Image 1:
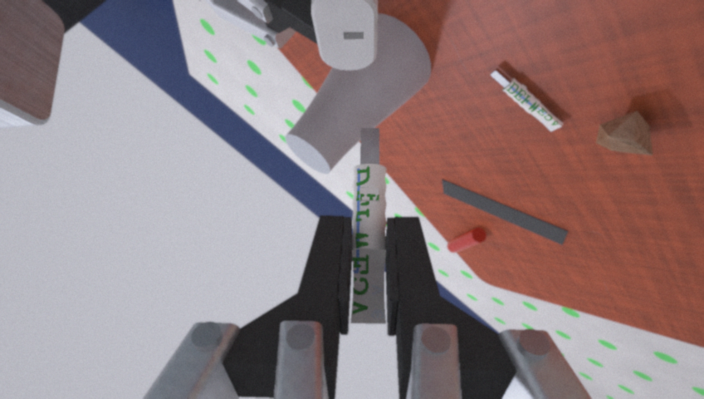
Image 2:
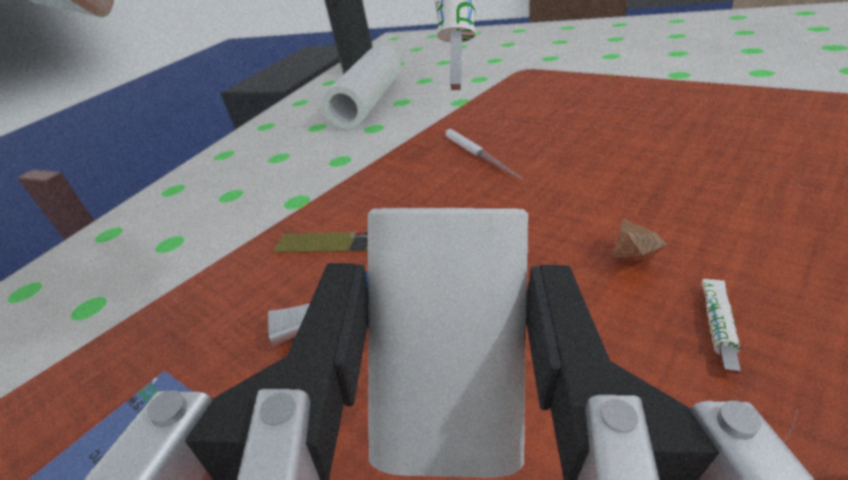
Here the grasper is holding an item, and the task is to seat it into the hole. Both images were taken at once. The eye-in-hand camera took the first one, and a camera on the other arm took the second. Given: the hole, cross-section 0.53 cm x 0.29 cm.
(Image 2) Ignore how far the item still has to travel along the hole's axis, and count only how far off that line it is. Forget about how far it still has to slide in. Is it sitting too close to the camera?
No
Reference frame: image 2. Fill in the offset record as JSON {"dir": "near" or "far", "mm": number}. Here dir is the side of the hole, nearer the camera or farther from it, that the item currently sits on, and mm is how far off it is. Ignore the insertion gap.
{"dir": "far", "mm": 4.5}
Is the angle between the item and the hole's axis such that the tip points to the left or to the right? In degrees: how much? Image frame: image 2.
0 degrees
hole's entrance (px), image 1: [353, 35]
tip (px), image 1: [370, 129]
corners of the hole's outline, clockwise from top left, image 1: [343, 32], [363, 31], [363, 39], [343, 39]
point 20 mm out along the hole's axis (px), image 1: [352, 105]
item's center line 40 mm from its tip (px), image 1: [368, 293]
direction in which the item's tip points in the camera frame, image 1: [0.02, -0.97, 0.23]
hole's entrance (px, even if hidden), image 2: [442, 210]
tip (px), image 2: [455, 87]
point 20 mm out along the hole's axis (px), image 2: [443, 108]
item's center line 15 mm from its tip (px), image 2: [456, 12]
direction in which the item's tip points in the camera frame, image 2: [0.00, 1.00, 0.06]
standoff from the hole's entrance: 25.3 mm
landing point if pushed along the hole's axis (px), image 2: [454, 210]
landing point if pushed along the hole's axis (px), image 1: [370, 41]
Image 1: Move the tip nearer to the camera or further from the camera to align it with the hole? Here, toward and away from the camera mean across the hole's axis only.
nearer
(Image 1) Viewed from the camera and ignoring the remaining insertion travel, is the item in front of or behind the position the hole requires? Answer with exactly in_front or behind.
behind
